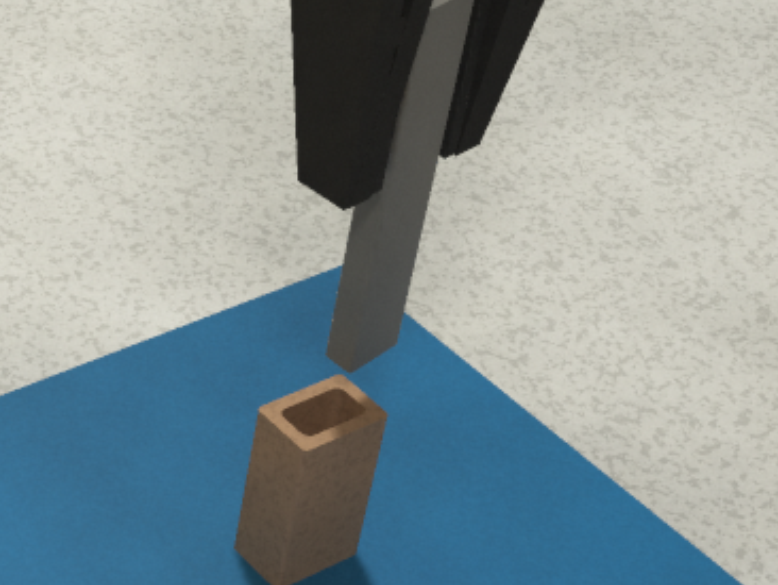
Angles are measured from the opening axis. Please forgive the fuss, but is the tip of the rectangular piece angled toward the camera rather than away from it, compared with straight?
No
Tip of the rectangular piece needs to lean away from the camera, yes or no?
No
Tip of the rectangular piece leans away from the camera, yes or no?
Yes
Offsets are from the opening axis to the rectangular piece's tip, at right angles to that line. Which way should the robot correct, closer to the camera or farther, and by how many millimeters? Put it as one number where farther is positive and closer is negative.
-5 mm
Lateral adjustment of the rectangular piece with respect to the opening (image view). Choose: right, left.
Left
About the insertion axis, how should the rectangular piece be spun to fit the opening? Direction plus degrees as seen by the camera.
CW 7°
